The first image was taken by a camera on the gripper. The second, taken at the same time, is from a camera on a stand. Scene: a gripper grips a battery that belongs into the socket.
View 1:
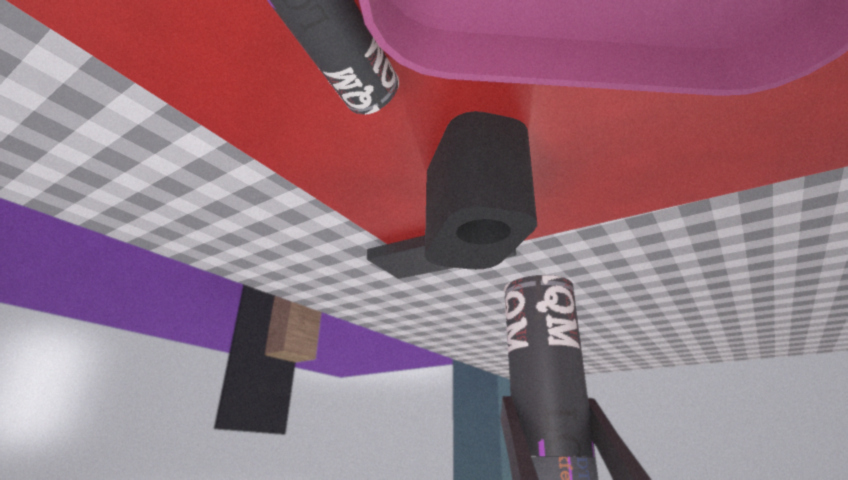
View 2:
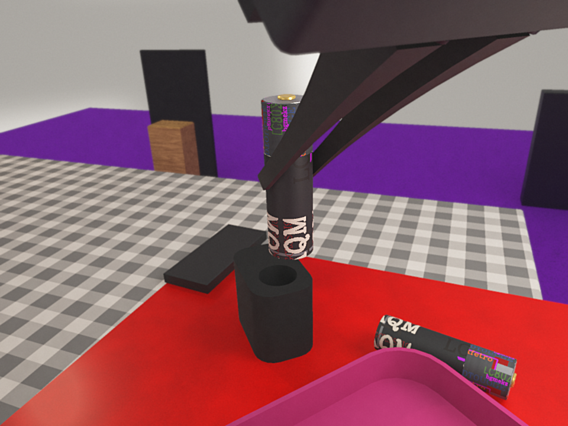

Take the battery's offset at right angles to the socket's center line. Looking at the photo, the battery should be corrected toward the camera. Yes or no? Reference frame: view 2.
No
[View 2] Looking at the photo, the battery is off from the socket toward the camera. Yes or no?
Yes
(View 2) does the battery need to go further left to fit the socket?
yes
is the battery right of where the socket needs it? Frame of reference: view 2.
yes
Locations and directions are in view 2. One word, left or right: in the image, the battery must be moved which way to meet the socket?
left
